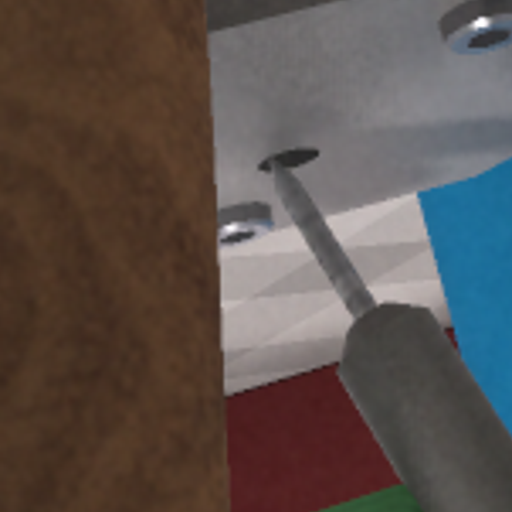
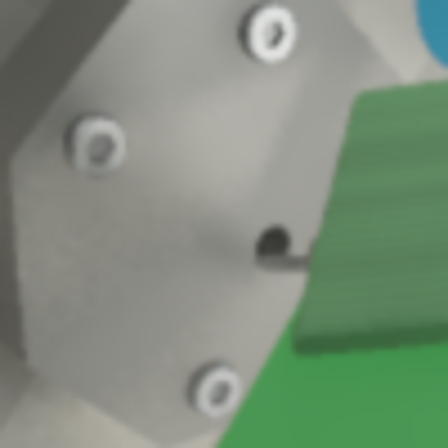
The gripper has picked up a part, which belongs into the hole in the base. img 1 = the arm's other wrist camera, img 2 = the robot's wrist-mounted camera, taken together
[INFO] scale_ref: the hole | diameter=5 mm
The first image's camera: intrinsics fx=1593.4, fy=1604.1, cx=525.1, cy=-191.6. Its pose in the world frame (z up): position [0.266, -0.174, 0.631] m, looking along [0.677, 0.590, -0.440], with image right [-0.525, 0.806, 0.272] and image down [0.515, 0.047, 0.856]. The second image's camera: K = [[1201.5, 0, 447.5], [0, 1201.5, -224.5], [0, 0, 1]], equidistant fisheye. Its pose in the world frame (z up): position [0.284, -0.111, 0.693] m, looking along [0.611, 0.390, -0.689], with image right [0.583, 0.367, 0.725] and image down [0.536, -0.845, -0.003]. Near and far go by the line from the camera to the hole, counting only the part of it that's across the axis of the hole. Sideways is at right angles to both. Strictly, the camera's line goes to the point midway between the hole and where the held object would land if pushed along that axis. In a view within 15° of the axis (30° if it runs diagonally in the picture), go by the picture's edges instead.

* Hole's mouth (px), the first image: [288, 160]
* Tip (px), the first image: [269, 157]
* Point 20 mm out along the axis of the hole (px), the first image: [344, 417]
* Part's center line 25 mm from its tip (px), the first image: [442, 435]
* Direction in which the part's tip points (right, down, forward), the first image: [-0.57, -0.69, 0.46]
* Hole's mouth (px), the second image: [273, 246]
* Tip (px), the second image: [254, 263]
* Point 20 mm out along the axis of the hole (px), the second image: [400, 301]
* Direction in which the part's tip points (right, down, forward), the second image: [-0.62, 0.32, 0.72]
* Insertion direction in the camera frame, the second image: [-0.72, 0.00, 0.69]
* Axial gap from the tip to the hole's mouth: 0.2 mm
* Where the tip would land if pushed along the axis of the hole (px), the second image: [253, 263]
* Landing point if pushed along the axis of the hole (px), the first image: [268, 154]
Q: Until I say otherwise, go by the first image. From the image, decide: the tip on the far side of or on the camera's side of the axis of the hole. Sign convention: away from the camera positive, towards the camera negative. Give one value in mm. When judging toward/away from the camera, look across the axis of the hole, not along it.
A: -2.8
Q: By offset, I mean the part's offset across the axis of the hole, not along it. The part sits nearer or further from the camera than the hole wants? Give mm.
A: Nearer, 2.8 mm.
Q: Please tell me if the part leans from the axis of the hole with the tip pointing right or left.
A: Left
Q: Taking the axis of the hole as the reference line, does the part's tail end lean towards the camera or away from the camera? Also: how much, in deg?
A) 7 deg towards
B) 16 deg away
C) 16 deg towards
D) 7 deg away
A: A
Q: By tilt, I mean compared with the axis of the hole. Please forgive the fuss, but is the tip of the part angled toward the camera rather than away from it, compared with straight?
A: No
